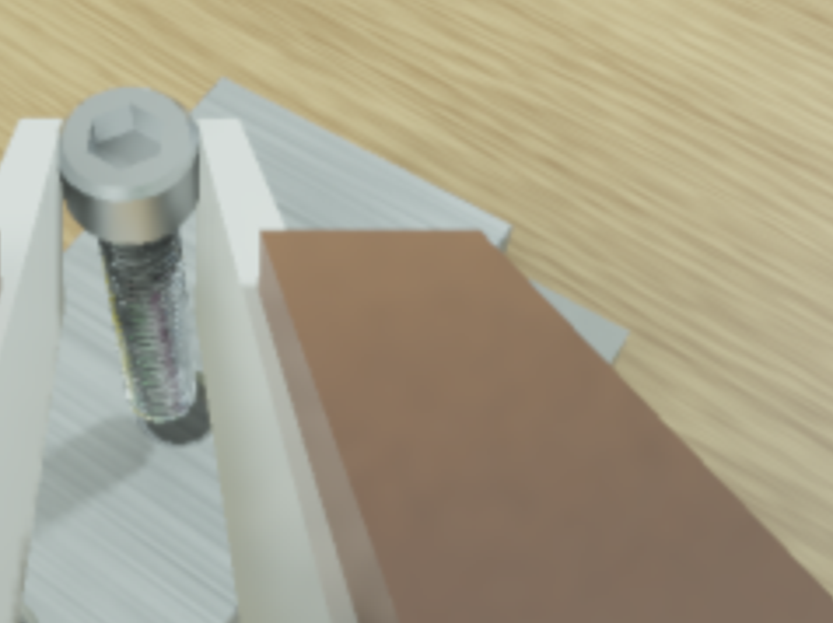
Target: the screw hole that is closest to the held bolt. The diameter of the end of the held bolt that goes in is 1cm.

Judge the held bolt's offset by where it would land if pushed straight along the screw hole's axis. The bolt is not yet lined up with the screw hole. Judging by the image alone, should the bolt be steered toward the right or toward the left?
Toward the right
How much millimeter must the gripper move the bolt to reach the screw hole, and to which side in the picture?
2.4 mm to the right
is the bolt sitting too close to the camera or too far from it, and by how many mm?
too close to the camera, 1.5 mm
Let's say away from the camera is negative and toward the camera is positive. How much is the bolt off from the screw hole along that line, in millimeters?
+1.5 mm
